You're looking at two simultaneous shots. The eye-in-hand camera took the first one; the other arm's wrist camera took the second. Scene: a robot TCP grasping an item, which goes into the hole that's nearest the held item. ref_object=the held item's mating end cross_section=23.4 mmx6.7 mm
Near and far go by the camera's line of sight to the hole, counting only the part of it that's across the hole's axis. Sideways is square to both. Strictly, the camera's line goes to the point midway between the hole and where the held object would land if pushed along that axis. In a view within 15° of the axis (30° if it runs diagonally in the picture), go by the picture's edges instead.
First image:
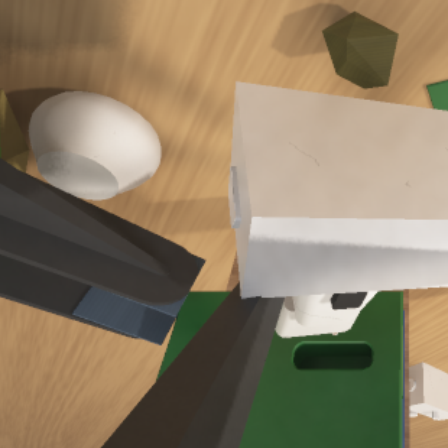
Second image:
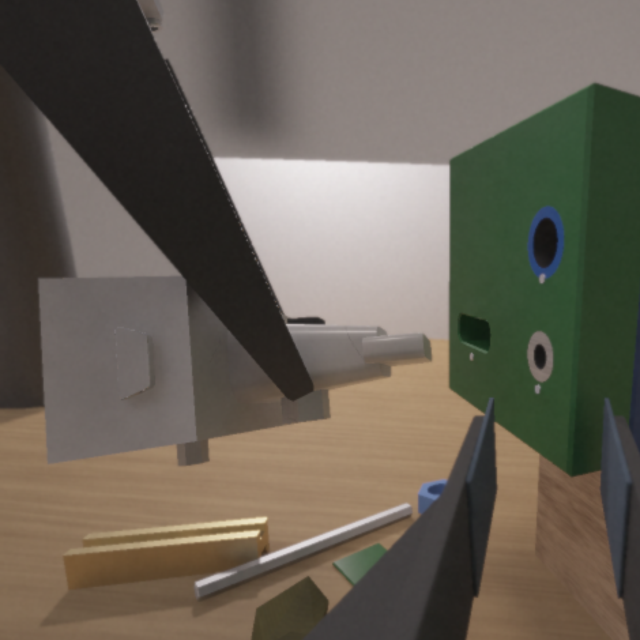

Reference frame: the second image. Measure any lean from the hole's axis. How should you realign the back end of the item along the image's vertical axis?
Tilt it up

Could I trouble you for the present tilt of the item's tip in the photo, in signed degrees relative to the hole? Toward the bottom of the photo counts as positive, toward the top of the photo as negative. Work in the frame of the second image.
-3°

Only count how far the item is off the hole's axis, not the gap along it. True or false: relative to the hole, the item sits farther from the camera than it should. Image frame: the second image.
False

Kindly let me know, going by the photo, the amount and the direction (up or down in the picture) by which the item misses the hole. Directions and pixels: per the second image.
Down, 4 mm

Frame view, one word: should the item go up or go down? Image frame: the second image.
up

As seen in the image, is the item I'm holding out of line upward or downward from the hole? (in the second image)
downward

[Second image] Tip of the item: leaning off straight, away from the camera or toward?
Toward

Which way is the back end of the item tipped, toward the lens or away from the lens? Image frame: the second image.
Away from the lens

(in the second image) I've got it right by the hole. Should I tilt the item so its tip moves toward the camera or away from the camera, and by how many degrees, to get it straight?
Tip away from the camera, 22°
